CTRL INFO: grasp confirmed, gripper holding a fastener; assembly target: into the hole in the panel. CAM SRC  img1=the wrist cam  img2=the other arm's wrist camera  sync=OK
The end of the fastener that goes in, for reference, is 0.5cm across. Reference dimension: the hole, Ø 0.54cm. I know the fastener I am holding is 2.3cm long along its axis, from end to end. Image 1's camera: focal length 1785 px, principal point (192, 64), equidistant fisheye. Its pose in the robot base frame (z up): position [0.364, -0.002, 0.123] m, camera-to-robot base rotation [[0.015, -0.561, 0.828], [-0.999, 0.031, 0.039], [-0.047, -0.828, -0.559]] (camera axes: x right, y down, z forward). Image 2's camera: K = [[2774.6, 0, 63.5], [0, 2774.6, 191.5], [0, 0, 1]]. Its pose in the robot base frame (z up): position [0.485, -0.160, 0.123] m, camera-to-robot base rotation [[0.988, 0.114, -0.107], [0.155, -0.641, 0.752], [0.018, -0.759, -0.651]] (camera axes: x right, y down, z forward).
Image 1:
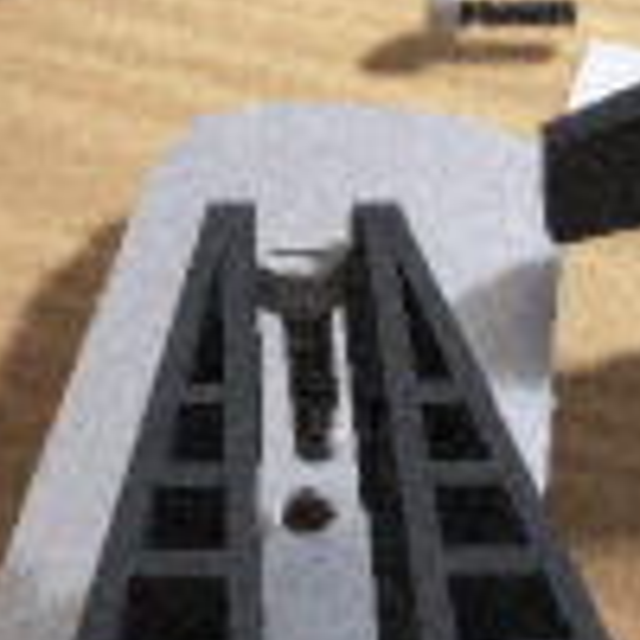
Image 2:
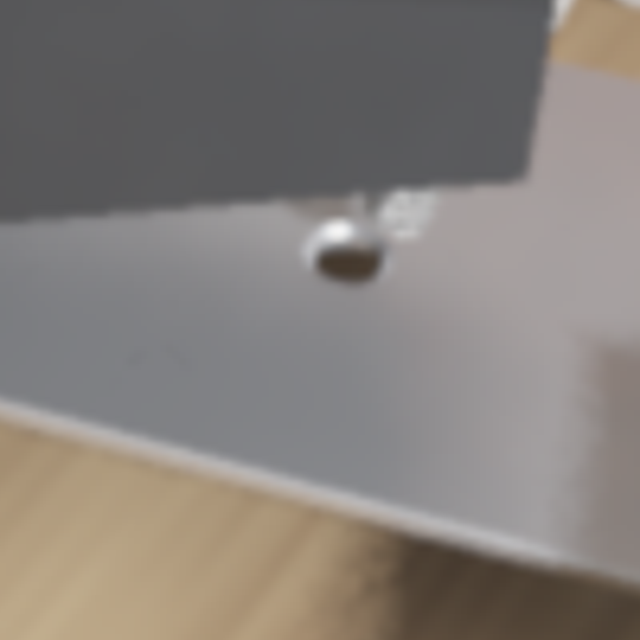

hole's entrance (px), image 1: (306, 511)
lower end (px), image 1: (319, 452)
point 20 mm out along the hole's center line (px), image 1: (305, 369)
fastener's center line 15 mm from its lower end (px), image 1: (307, 322)
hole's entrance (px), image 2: (349, 254)
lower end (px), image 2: (394, 215)
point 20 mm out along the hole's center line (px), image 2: (373, 39)
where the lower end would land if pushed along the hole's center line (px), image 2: (387, 272)
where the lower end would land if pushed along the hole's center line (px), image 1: (319, 489)
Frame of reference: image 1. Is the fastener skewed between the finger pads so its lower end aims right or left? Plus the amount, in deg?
6° right
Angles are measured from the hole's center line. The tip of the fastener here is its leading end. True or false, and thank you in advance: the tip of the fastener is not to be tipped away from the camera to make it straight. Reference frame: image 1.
False
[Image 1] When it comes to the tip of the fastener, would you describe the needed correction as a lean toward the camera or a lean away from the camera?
Away
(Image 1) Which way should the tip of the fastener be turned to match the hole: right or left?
Left
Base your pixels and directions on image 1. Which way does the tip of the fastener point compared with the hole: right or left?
Right
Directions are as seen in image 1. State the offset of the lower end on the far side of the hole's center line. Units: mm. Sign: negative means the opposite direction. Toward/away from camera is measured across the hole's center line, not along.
3.0
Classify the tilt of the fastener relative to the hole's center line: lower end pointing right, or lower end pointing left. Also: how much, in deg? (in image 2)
Can't tell exactly from this view: probably between 40° left and 10° left. I'd look again from closer, or from another side.
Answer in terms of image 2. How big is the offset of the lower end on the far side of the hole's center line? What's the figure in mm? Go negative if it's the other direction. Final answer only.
-1.4
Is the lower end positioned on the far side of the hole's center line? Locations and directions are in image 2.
no
